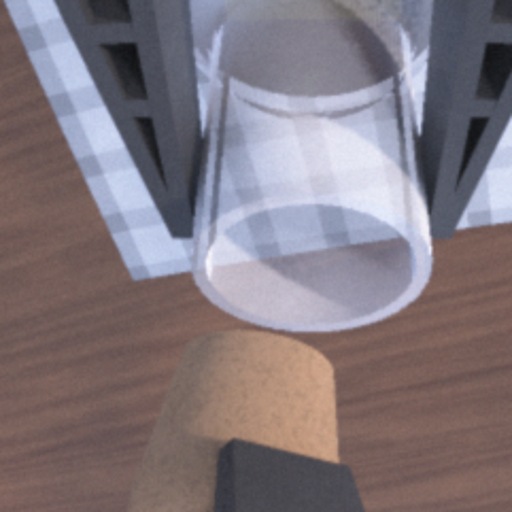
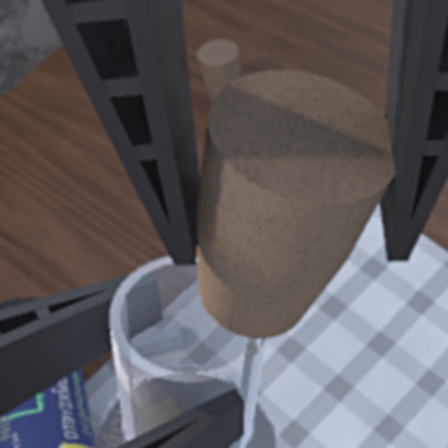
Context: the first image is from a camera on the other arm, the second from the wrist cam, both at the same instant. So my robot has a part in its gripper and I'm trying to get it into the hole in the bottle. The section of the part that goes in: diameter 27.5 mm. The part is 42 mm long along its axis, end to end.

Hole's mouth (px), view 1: (311, 270)
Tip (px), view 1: (257, 367)
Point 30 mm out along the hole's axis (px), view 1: (311, 481)
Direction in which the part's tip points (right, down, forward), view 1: [0.11, -0.89, 0.45]
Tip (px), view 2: (254, 291)
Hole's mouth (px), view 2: (189, 314)
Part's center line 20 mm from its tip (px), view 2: (275, 224)
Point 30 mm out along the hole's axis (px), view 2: (193, 207)
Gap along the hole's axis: 9.5 mm
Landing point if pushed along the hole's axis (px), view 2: (249, 321)
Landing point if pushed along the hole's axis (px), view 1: (259, 308)
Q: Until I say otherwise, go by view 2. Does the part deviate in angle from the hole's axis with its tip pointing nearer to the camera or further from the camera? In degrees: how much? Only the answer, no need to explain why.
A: 4° further
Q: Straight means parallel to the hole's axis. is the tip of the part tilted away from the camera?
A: yes
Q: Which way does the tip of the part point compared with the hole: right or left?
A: Left
